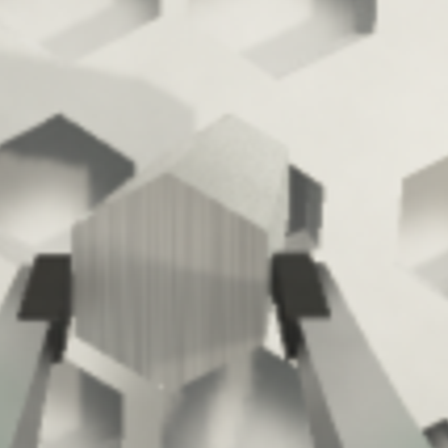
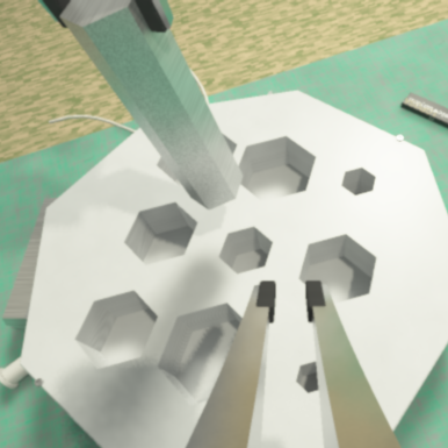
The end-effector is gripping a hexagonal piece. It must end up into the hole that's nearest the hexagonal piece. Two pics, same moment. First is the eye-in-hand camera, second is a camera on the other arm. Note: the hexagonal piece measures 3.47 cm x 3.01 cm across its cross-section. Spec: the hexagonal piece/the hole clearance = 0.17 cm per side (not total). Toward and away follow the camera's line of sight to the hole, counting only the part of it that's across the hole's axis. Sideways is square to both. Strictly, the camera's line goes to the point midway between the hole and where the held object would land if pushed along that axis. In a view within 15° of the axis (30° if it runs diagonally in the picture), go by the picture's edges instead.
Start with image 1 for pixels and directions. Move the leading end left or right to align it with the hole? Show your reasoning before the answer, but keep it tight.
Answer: Leading end at (230, 180), hole at (268, 214)
Gap along the axis ≈ 43.6 mm
Pushed straight in, it lands at (220, 158)
Its miss has a component of 48.4 px left
Scale that way ≈ 3.3 px/mm
Offset = 48.4 / 3.3 = 14.7 mm
Answer: Right
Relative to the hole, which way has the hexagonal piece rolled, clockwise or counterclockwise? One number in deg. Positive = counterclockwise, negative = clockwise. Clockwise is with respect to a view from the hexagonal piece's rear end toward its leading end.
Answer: 4
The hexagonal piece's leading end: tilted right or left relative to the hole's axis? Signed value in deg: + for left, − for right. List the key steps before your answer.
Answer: Leading end at (230, 180)
50 mm back along its center line: (209, 215)
If it were straight, that would be at (247, 216)
The difference has a component of 38.3 px left
At about 4.79 px/mm, that's 38.3 / 4.79 = 8.0 mm
Its rear end leans asin(8.0 / 50) = 9° that way, so its leading end points right
Answer: -9
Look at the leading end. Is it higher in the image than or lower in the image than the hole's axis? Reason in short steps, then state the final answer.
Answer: Leading end at (230, 180), hole at (268, 214)
Gap along the axis ≈ 43.6 mm
Pushed straight in, it lands at (220, 158)
Its miss has a component of 55.8 px up in the image
Scale that way ≈ 3.3 px/mm
Offset = 55.8 / 3.3 = 16.9 mm
Answer: Higher
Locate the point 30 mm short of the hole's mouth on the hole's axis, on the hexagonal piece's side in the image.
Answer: (279, 234)
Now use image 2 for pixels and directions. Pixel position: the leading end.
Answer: (216, 186)
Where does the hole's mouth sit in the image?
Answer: (245, 249)
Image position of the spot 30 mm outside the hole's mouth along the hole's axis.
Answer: (237, 225)
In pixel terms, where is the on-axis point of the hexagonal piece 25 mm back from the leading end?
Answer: (199, 157)
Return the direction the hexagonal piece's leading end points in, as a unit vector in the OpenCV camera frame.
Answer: [0.22, 0.44, 0.87]
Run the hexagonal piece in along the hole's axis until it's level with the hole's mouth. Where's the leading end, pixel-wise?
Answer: (231, 226)
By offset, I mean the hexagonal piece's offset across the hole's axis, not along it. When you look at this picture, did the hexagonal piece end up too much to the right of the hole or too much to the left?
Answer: left
